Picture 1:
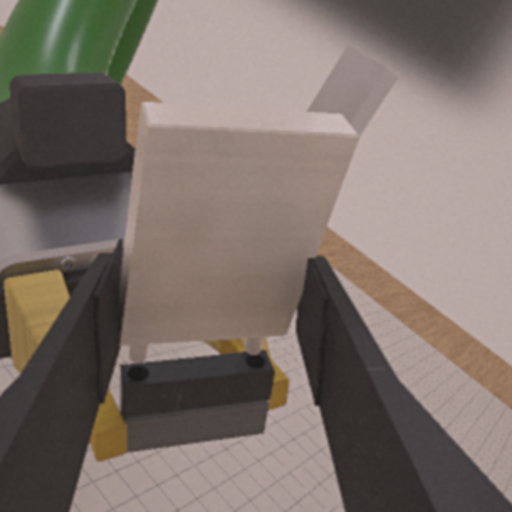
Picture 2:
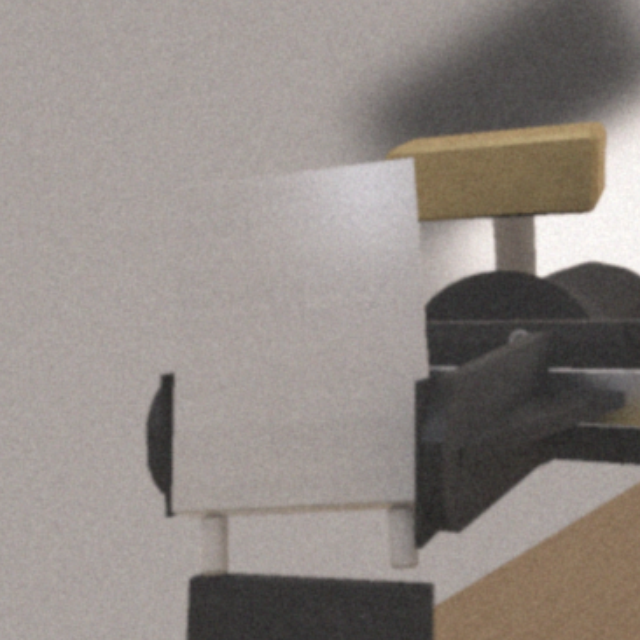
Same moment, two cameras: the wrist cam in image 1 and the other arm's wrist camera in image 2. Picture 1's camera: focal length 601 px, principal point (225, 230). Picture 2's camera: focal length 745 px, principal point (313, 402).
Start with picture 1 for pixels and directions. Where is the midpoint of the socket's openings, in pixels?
(198, 367)
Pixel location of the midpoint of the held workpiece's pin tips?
(196, 353)
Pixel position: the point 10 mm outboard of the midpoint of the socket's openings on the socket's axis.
(201, 334)
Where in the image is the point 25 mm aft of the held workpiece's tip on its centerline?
(215, 275)
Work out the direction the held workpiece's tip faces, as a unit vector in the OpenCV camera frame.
[-0.19, 0.78, 0.60]
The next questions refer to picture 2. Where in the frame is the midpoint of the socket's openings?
(311, 579)
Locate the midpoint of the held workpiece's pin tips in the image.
(307, 571)
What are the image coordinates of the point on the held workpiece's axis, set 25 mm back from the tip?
(303, 403)
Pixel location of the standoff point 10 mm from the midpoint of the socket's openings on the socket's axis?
(313, 511)
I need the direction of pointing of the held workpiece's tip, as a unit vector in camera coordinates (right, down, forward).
[0.03, 0.97, -0.24]
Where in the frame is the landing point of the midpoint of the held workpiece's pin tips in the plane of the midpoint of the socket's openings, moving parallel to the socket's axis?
(307, 581)
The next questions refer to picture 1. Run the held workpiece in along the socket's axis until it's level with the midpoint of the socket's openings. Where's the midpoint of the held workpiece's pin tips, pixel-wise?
(195, 357)
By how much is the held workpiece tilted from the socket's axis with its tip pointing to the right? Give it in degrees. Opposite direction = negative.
-6
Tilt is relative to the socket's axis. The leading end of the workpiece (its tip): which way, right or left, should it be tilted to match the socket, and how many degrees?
Right, 6°
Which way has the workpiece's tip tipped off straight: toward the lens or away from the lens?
Away from the lens, by 5°.
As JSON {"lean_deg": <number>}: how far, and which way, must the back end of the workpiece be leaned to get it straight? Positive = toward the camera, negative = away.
{"lean_deg": -5}
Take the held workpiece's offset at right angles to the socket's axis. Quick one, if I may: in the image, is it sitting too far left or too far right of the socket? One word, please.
left
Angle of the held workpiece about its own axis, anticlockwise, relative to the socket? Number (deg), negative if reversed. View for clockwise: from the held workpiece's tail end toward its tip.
1
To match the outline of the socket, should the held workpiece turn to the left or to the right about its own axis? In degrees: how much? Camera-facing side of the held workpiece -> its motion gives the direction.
Left, 1°
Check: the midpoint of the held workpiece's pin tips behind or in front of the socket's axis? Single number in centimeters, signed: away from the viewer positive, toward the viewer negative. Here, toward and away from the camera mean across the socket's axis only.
0.3
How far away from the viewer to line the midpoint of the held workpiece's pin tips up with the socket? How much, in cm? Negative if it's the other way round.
-0.3
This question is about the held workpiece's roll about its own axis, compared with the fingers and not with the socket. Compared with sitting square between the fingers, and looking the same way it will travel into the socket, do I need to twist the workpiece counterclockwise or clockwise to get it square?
clockwise
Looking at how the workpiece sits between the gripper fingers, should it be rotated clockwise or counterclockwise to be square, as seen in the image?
Clockwise
